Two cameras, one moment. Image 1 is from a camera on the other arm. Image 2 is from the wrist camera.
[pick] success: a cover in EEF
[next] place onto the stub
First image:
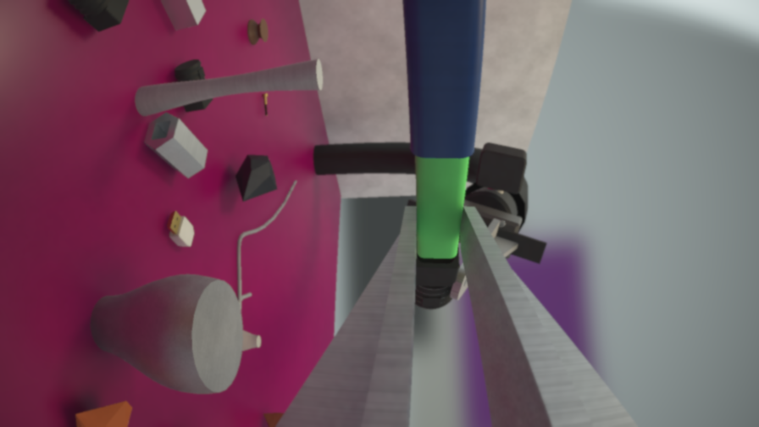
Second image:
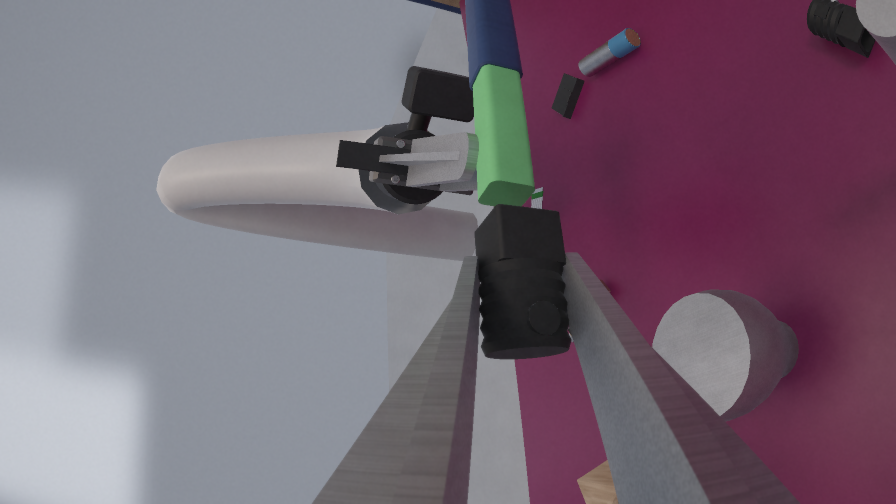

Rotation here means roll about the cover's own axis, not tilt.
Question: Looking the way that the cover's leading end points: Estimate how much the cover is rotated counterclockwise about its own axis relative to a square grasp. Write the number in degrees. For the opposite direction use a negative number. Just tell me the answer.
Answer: -22.2

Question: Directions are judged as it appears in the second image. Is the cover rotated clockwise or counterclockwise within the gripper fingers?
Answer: Clockwise
